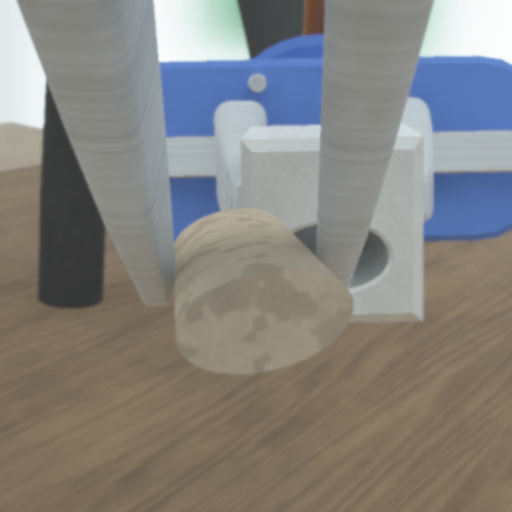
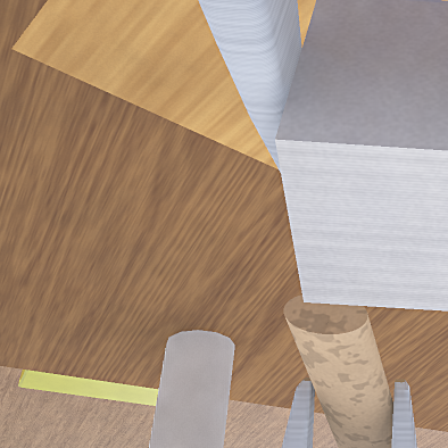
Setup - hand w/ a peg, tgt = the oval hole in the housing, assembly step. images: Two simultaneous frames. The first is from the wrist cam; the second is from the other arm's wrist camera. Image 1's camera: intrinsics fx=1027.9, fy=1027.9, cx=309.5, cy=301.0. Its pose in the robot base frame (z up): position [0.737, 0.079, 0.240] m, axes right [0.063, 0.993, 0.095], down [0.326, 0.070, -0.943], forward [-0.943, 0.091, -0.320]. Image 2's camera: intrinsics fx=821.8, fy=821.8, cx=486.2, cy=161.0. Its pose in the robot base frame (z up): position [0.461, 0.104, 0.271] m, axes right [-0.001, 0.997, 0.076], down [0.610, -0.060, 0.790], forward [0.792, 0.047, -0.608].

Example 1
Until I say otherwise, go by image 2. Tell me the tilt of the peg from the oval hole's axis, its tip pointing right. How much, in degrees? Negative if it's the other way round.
-7.0

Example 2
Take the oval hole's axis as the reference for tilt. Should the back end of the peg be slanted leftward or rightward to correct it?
It should be slanted leftward.

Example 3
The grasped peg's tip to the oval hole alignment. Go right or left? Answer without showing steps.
right

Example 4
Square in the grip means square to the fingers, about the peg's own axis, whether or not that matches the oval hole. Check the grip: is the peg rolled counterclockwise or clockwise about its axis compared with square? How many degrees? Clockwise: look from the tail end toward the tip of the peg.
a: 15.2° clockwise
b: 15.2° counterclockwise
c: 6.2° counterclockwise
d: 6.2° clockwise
b

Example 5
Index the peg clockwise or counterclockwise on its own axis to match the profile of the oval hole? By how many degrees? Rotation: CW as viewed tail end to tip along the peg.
clockwise, 11.8°

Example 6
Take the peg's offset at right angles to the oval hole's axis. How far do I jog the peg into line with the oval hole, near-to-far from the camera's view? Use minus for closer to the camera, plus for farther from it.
+3.5 mm

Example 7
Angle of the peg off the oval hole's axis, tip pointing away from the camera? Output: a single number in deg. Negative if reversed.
+3.6

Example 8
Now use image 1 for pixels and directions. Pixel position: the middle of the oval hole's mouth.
[332, 257]

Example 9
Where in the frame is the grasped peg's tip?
[228, 241]

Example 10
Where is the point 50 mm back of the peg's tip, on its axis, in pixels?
[259, 308]

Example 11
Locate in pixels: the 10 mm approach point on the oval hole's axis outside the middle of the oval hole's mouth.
[334, 269]

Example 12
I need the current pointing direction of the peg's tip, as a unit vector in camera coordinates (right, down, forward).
[-0.13, -0.18, 0.97]

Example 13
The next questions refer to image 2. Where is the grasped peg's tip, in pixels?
[325, 312]

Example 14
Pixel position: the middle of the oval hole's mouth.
[412, 218]

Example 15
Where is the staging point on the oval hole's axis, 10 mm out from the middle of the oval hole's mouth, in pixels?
[412, 254]

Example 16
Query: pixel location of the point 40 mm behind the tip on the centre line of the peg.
[363, 422]

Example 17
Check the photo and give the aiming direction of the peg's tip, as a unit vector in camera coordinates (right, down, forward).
[-0.07, -0.72, -0.69]

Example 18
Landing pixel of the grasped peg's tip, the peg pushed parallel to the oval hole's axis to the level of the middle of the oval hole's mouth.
[315, 242]

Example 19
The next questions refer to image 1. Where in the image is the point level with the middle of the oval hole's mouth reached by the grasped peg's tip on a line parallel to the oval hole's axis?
[238, 220]

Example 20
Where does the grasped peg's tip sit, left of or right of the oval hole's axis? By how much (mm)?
left, 15.3 mm
